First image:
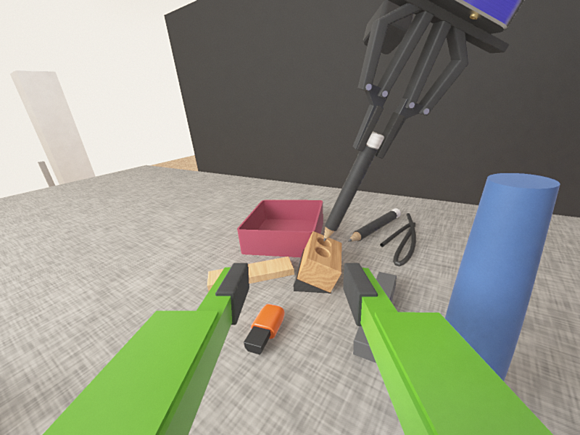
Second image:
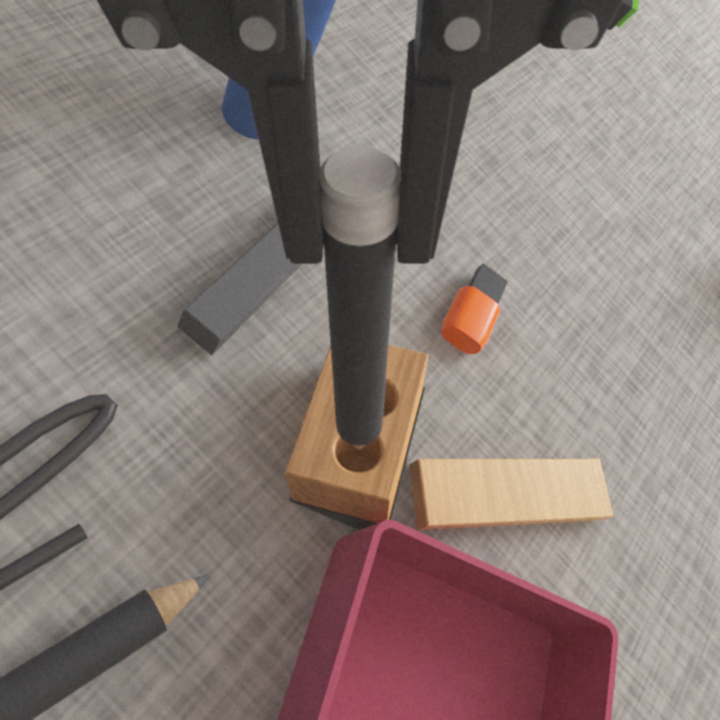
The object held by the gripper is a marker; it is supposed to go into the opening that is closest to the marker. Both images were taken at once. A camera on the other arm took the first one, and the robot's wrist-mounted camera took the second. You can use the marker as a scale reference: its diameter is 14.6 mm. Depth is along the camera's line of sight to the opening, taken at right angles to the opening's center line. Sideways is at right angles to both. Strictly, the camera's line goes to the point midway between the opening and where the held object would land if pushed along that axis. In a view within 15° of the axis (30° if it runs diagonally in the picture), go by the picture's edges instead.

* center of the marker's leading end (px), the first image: (324, 240)
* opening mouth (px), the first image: (324, 241)
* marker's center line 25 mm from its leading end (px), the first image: (333, 222)
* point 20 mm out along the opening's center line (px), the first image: (331, 227)
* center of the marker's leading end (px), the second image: (359, 447)
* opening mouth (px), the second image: (358, 449)
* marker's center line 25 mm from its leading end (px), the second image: (359, 415)
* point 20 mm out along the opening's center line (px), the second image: (358, 424)
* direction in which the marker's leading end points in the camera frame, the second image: [0.00, 0.51, 0.86]
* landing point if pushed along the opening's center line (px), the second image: (359, 449)
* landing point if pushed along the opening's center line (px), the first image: (323, 241)
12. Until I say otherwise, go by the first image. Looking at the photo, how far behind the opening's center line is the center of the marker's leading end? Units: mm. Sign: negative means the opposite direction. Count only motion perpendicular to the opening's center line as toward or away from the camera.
-0.1
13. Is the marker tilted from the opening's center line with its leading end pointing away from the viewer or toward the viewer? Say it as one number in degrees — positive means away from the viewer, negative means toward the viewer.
0
